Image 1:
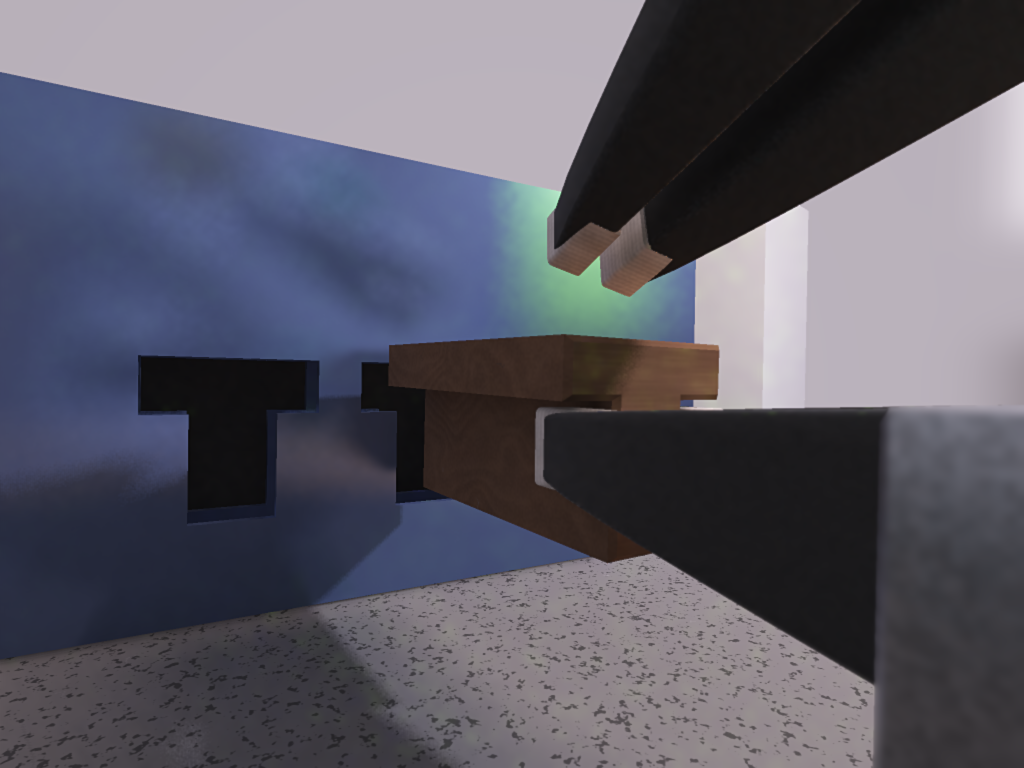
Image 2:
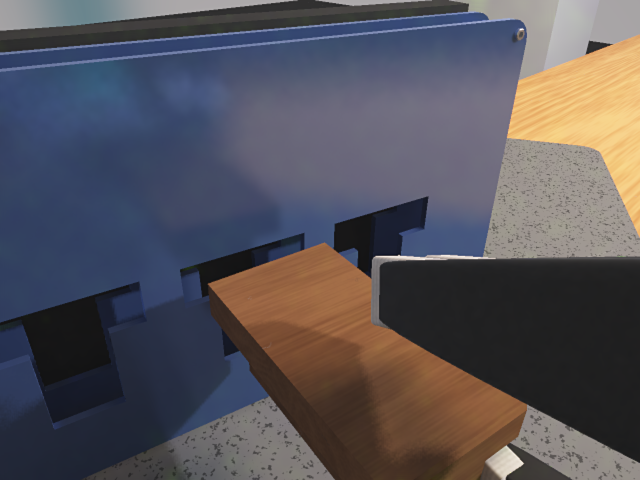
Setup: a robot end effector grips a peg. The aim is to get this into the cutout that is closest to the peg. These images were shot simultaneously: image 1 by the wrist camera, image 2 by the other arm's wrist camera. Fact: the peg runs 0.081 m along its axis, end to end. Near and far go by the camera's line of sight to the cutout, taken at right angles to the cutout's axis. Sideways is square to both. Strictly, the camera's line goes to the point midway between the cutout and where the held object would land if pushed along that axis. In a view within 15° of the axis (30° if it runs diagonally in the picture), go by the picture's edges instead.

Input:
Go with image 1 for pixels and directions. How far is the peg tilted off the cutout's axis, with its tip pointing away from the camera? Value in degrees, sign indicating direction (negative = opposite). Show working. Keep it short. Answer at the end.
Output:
If it were straight, the peg would be seen about 25° from end-on
It's seen about 28° from end-on
Its back end leans 28 - 25 = 3° further from the camera, so its tip points nearer to the camera
=> -3
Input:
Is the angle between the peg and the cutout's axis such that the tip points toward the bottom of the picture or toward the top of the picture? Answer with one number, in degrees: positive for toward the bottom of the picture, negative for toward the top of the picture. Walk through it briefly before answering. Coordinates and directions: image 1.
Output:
Tip at [450, 416]
30 mm back along its center line: [504, 424]
If it were straight, that would be at [498, 423]
The difference has a component of 0.6 px toward the bottom of the picture
At about 3.87 px/mm, that's 0.6 / 3.87 = 0.2 mm
Its back end leans asin(0.2 / 30) = 0° that way
=> 0
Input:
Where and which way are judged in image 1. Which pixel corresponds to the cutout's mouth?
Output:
[429, 433]
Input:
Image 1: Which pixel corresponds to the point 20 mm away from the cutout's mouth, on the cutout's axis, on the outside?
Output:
[455, 439]
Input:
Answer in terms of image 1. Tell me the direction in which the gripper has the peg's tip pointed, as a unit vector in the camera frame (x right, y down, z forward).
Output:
[-0.55, -0.03, 0.83]
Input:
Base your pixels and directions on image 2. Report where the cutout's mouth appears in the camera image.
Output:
[249, 303]
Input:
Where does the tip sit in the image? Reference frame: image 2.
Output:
[269, 311]
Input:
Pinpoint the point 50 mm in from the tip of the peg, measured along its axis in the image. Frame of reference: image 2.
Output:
[366, 414]
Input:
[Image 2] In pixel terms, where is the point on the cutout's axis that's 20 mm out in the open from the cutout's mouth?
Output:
[275, 336]
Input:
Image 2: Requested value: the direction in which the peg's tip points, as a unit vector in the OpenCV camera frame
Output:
[-0.58, -0.44, 0.69]
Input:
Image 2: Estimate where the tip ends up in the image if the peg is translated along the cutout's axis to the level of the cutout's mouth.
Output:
[250, 288]
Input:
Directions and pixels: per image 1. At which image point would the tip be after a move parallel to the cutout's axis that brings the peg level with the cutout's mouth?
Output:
[431, 413]
